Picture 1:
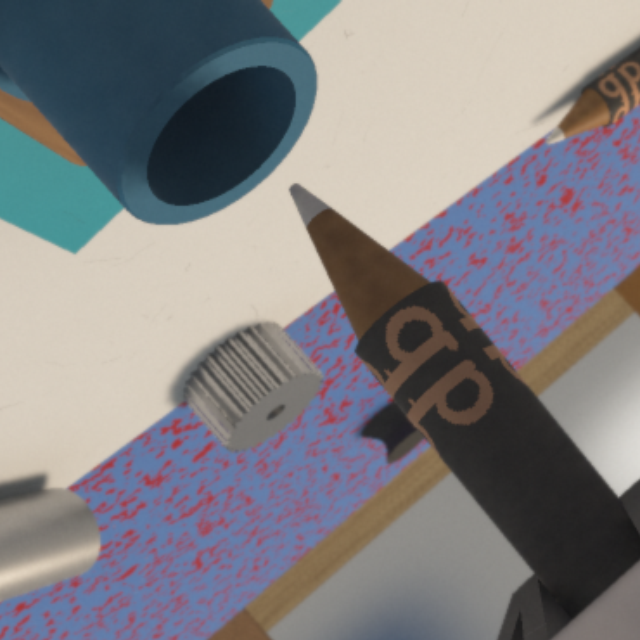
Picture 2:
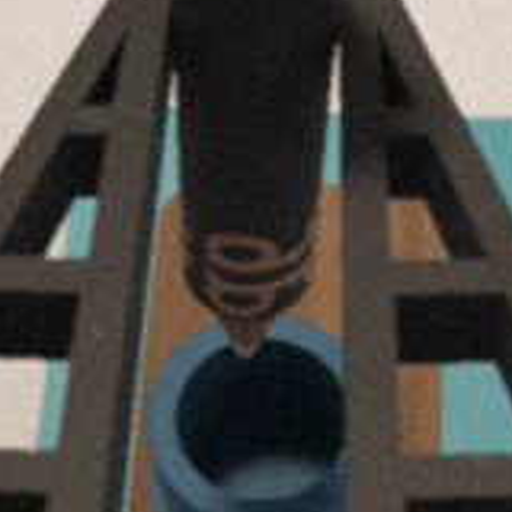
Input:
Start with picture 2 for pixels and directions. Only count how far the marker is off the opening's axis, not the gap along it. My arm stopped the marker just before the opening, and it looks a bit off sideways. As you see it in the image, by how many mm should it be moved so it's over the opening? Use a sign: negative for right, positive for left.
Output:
-1.3 mm
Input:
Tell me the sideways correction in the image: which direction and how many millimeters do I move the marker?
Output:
Right, 1.3 mm
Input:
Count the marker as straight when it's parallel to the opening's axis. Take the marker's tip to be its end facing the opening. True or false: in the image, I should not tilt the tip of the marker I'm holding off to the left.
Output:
True
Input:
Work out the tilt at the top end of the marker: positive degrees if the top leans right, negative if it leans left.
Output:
+4°
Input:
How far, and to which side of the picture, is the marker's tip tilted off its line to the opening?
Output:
4° to the left
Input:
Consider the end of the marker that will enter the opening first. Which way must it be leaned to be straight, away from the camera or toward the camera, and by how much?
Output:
Away from the camera, 4°
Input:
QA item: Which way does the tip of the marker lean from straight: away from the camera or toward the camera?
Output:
The tip leans 4° toward the camera.
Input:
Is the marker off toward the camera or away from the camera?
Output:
away from the camera
